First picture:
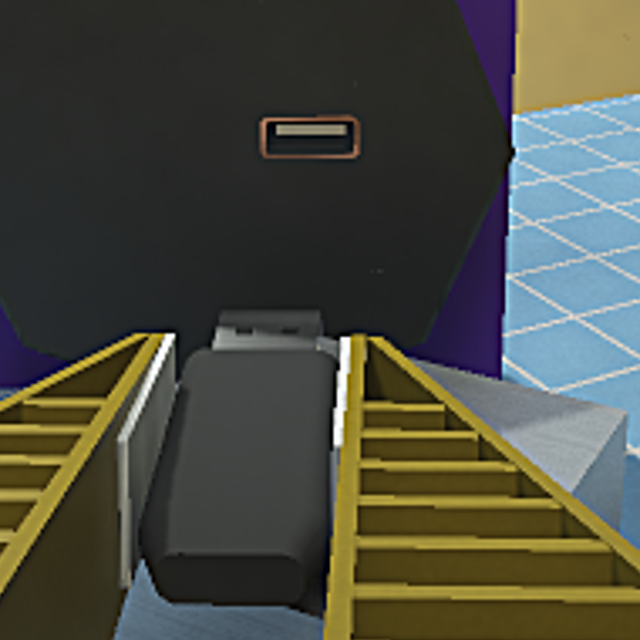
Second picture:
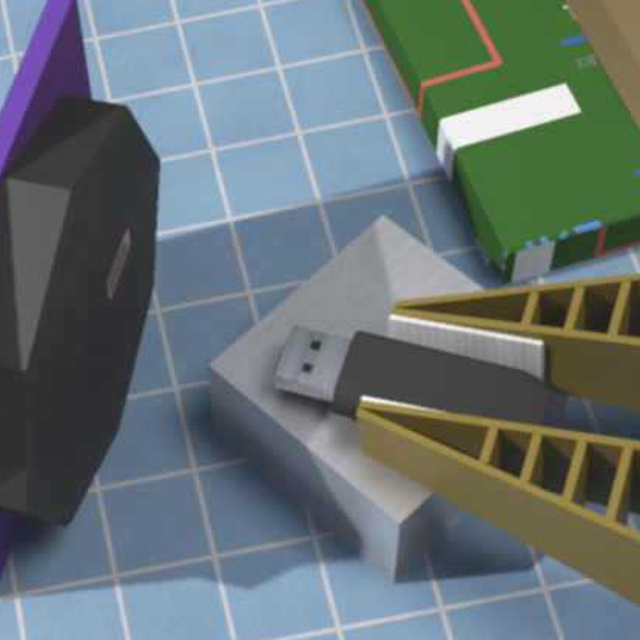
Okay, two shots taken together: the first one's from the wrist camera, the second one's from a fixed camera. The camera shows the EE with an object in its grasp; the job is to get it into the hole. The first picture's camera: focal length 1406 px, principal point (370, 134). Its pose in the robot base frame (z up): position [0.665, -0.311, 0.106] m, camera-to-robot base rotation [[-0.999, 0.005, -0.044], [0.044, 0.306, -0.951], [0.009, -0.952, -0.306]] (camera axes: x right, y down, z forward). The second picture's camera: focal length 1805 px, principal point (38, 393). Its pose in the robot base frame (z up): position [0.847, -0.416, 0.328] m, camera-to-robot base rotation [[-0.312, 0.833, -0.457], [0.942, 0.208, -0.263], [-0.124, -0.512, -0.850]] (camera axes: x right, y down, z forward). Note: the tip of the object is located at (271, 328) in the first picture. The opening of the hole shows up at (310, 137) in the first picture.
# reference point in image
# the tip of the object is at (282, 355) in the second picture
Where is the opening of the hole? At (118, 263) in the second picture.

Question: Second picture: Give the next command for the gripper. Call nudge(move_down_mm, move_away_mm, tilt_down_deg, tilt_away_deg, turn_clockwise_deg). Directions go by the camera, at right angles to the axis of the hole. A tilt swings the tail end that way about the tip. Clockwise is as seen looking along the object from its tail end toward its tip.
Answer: nudge(-11.0, -8.6, -2, 2, 0)

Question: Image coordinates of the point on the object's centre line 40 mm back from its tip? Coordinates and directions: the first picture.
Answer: (239, 516)

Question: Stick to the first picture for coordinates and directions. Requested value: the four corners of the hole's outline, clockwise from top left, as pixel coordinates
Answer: (265, 121), (354, 121), (354, 154), (266, 154)

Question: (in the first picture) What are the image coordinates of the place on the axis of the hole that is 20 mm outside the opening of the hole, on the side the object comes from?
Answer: (310, 186)

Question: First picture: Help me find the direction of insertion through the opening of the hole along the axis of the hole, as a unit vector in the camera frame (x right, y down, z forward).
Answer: [-0.04, -0.31, 0.95]

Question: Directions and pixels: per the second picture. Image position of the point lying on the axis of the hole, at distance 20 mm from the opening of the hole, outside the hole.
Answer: (220, 283)

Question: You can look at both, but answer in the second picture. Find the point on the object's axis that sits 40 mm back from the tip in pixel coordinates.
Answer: (491, 408)

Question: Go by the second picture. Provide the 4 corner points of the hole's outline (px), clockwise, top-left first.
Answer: (126, 230), (128, 245), (110, 296), (107, 282)

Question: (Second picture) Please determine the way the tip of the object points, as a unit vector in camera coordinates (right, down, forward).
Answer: [-0.93, -0.25, 0.29]

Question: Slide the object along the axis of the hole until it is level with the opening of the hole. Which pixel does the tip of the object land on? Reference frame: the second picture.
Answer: (117, 321)

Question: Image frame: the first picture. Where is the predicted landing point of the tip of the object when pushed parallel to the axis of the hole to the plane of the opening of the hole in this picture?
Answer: (276, 225)

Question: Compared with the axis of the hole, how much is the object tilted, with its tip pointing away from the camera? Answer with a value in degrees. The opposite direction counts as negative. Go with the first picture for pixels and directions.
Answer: 0

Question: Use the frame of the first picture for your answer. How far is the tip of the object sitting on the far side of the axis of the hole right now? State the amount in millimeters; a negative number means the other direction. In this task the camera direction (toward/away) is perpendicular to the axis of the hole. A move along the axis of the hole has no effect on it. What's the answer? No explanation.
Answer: +13.2

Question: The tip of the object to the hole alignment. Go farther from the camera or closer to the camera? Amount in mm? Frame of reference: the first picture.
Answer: closer, 13.2 mm

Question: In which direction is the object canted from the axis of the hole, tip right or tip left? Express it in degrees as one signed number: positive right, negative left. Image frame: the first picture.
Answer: +3

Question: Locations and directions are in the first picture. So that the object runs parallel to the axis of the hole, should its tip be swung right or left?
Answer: left
